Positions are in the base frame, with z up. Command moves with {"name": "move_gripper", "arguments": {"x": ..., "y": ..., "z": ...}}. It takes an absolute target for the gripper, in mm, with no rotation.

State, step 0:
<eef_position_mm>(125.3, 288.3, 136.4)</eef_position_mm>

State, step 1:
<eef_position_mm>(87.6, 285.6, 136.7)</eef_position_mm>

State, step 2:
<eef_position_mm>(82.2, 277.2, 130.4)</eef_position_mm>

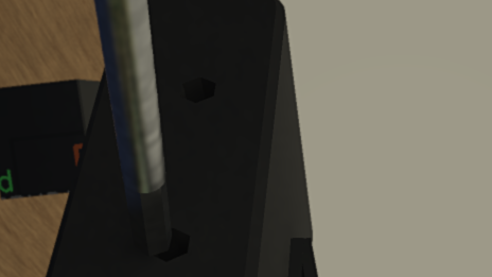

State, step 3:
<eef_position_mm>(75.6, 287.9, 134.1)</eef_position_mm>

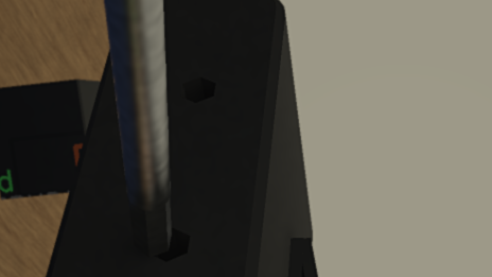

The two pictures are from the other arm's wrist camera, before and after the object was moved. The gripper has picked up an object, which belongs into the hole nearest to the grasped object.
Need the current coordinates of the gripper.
(75.6, 287.9, 134.1)

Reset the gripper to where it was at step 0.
{"name": "move_gripper", "arguments": {"x": 125.3, "y": 288.3, "z": 136.4}}
